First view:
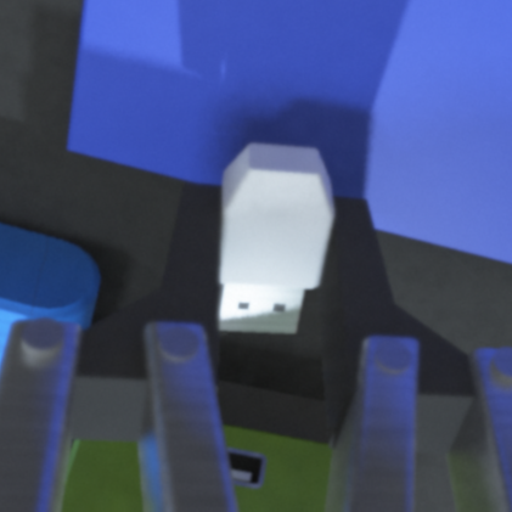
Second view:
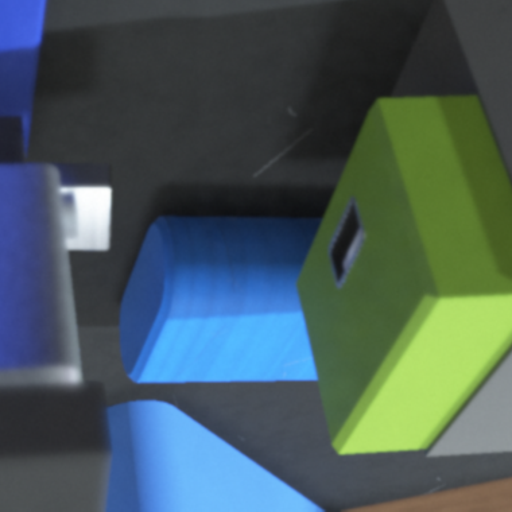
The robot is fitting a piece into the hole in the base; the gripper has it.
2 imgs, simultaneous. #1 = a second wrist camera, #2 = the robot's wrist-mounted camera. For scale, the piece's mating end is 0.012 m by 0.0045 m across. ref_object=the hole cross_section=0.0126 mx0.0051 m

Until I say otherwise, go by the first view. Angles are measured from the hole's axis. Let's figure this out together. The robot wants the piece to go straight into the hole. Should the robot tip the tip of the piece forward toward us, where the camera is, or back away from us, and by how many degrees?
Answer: Back away from us, 5 degrees.

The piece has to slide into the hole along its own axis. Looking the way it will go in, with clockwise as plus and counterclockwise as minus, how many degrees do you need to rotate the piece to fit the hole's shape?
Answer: +10°

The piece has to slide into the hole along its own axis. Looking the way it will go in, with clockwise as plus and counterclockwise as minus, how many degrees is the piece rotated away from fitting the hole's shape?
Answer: -10°

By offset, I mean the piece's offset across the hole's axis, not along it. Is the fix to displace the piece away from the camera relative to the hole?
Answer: No

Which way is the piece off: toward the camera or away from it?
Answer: Away from the camera, 6.9 mm.

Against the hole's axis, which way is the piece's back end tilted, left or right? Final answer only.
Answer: Left

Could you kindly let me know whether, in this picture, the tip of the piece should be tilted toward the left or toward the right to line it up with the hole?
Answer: The tip should be tilted toward the left.
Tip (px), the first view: [256, 321]
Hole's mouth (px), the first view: [223, 464]
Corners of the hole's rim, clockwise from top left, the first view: [189, 444], [262, 458], [258, 485], [183, 470]
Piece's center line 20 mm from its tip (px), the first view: [273, 224]
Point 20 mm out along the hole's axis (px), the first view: [240, 396]
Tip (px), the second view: [109, 207]
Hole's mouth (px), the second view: [345, 243]
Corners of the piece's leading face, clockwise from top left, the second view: [110, 162], [111, 188], [108, 250], [108, 225]
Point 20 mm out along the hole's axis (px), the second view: [192, 250]
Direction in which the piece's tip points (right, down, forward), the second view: [1.00, 0.01, 0.01]
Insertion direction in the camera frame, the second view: [0.99, -0.03, 0.10]
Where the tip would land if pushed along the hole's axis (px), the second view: [333, 198]
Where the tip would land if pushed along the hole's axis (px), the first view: [230, 428]

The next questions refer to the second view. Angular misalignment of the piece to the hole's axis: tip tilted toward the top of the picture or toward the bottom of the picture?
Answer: Down

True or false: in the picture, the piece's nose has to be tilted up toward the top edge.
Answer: True
